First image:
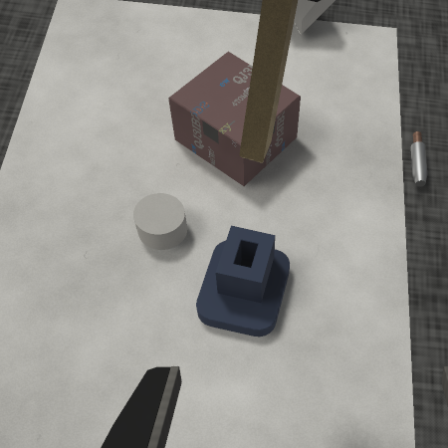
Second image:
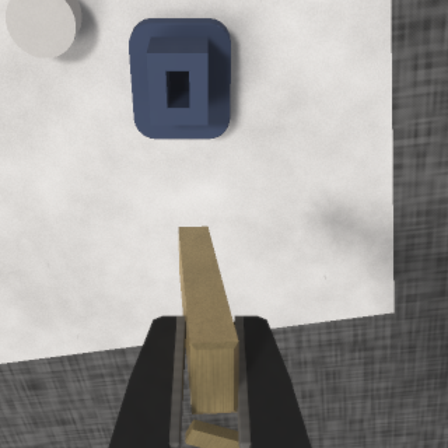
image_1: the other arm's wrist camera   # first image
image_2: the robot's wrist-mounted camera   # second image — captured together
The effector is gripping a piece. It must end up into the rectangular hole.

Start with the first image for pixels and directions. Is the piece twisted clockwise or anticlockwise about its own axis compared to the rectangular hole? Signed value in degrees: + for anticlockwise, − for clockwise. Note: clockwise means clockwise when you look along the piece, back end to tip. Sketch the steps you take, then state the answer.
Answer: Across its tip, its midline runs from (246, 148) to (264, 153)
Matched to the rectangular hole, that would run from (246, 148) to (264, 153)
So it's rolled about 0°
Final answer: 0
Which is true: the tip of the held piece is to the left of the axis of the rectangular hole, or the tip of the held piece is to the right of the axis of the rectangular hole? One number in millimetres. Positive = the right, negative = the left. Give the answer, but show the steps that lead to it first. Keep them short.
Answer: Tip at (255, 150), rectangular hole at (246, 253)
Gap along the axis ≈ 91.5 mm
Pushed straight in, it lands at (254, 280)
Its miss has a component of 8.0 px to the right
Scale that way ≈ 2.02 px/mm
Offset = 8.0 / 2.02 = 4.0 mm
Final answer: 4.0
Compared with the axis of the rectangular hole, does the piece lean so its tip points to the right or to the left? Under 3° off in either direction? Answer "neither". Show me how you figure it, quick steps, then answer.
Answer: Tip at (255, 150)
50 mm back along its center line: (279, 8)
If it were straight, that would be at (256, 29)
The difference has a component of 24.2 px to the right
At about 3.42 px/mm, that's 24.2 / 3.42 = 7.1 mm
Its back end leans asin(7.1 / 50) = 8° that way, so its tip points to the left
Final answer: left
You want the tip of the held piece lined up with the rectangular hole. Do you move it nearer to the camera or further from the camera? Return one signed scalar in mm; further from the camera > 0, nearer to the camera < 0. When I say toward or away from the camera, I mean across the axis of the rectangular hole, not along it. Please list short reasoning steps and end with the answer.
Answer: The first image: tip at (255, 150), rectangular hole at (246, 253)
The second image: tip at (193, 249), rectangular hole at (178, 90)
Let g be the gap along the axis, d the offset away from the first image's camera, and s the offset to the right in the first image
s ≈ 3.9 mm
In the first image it looks 36.6 mm out along the axis: 0.54 g + 0.84 d - 0.01 s = 36.6
In the second image it looks 43.8 mm out along the axis: 0.35 g - 0.87 d - 0.36 s = 43.8
Solving: g = 91.4 mm, d = -15.2 mm
Final answer: 15.2
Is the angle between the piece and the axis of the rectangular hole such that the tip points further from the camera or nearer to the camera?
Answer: nearer
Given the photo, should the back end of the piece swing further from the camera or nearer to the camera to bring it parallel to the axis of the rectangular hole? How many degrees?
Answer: nearer, 15°
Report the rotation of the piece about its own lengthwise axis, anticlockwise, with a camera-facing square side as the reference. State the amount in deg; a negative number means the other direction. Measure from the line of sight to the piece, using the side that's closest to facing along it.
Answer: -8
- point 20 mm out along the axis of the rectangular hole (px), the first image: (245, 230)
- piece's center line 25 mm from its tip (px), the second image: (198, 279)
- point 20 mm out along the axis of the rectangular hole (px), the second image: (176, 109)
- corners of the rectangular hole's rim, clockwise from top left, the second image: (166, 71), (189, 71), (189, 107), (167, 107)
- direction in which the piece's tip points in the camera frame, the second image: [-0.07, -0.33, 0.94]
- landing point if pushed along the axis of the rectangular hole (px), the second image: (198, 123)
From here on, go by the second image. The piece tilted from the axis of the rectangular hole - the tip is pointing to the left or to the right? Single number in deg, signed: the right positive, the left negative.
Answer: -3
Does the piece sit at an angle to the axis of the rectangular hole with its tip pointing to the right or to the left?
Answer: left
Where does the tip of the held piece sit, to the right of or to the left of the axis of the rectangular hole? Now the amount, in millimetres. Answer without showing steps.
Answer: right, 8.9 mm
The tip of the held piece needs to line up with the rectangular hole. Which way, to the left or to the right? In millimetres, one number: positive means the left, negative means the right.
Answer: 8.9
